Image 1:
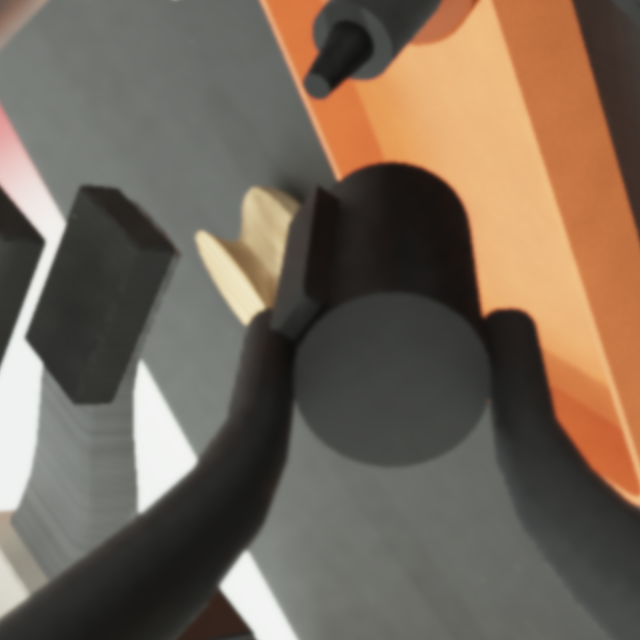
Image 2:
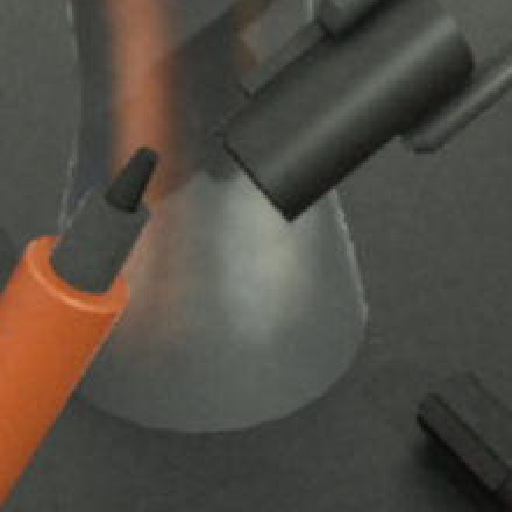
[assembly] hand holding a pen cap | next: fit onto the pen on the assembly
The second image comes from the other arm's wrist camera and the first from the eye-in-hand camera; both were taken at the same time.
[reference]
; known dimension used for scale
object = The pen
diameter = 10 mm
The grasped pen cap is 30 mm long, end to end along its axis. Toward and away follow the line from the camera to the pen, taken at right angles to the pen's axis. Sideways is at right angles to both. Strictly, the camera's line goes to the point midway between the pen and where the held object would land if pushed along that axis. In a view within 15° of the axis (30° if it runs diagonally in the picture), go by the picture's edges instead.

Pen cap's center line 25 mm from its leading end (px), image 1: (392, 354)

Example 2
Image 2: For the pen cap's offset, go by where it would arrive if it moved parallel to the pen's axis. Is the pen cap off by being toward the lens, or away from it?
Toward the lens, 7 mm.

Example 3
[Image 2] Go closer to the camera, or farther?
Farther.
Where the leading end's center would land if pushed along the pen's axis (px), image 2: (220, 224)

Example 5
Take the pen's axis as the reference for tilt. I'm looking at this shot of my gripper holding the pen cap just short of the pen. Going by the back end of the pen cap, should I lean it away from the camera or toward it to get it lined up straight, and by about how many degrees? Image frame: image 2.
Toward the camera, 23°

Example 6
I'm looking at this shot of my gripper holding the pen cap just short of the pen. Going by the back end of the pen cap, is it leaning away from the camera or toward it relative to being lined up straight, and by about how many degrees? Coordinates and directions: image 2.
Away from the camera, 23°
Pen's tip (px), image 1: (315, 87)
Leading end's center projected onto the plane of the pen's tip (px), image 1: (422, 189)
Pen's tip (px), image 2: (149, 153)
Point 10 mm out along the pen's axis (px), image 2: (185, 91)
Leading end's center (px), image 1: (392, 235)
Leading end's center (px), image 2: (250, 177)

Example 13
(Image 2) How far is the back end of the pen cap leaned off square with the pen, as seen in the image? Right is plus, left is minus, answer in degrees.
18°
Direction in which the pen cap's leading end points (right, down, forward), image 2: [-0.77, 0.64, 0.03]
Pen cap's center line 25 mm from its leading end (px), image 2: (405, 49)

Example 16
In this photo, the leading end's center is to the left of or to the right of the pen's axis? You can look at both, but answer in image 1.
Right

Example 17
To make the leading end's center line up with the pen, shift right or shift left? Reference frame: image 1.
Left
